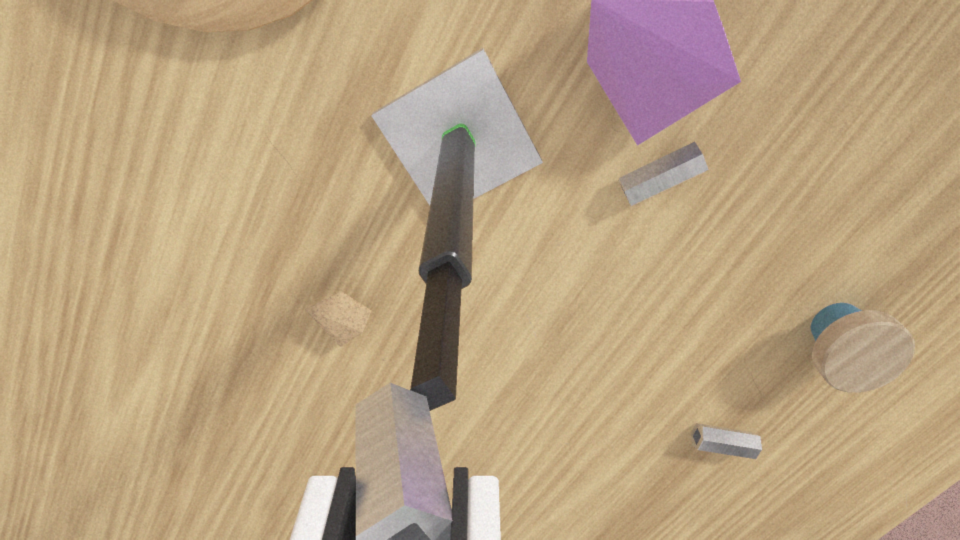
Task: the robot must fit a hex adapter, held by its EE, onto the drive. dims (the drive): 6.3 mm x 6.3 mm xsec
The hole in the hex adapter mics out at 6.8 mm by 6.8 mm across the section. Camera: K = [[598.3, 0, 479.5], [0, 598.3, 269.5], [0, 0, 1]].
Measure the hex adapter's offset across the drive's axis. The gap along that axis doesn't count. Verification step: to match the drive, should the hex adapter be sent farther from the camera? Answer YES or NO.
NO
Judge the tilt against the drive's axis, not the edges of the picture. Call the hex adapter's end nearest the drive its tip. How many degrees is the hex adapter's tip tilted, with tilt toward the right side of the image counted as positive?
-9°
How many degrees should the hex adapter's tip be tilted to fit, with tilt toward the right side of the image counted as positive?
9°
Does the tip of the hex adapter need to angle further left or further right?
Further right
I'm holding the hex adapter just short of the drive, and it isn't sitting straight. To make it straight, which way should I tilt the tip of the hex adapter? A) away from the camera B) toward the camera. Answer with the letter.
B
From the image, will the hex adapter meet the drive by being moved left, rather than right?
No
